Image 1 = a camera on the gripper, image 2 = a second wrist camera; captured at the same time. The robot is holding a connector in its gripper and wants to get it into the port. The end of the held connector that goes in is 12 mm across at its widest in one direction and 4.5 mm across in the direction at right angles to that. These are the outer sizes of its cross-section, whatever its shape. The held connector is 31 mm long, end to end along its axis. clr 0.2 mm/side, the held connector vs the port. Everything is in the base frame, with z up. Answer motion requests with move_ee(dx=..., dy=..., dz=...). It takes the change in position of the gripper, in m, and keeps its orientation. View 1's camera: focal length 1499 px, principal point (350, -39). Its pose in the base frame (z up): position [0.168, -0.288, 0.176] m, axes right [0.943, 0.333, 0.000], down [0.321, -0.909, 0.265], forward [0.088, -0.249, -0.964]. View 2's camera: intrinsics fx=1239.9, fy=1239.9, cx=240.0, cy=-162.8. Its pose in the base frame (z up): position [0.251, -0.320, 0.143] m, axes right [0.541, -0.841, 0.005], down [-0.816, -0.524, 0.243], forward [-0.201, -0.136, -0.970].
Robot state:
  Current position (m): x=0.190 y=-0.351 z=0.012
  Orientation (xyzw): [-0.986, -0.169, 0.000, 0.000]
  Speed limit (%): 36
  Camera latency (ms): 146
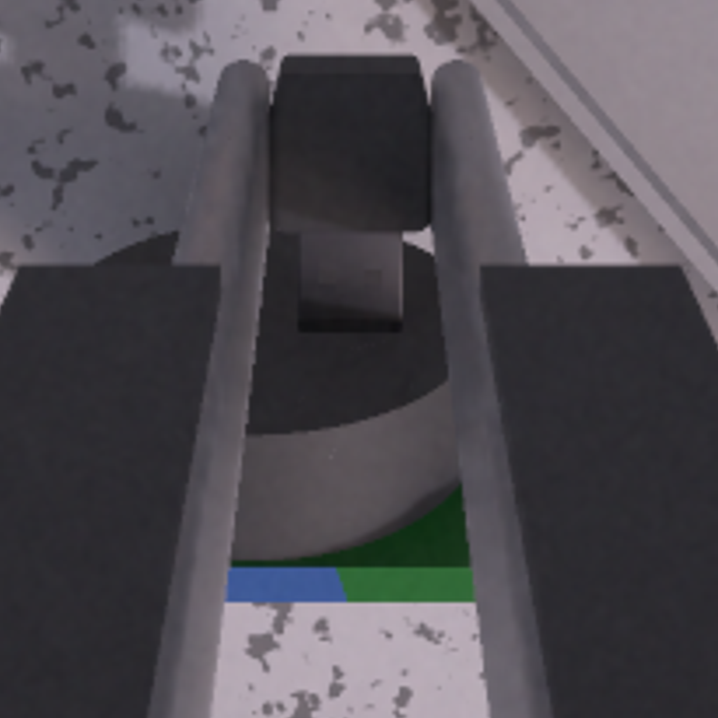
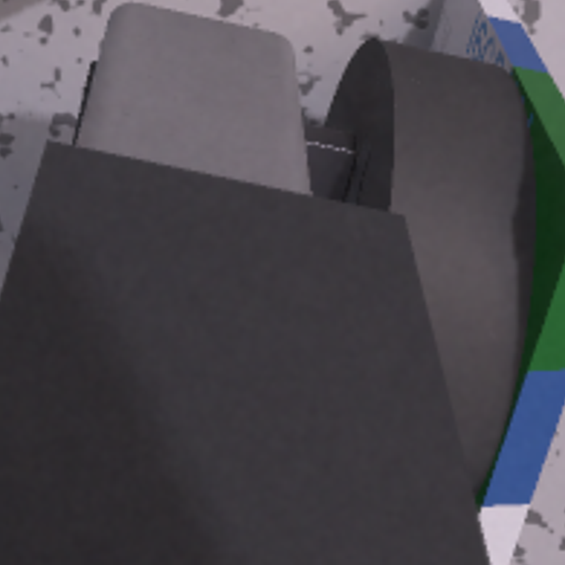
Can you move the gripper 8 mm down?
move_ee(dx=0.000, dy=0.000, dz=-0.008)
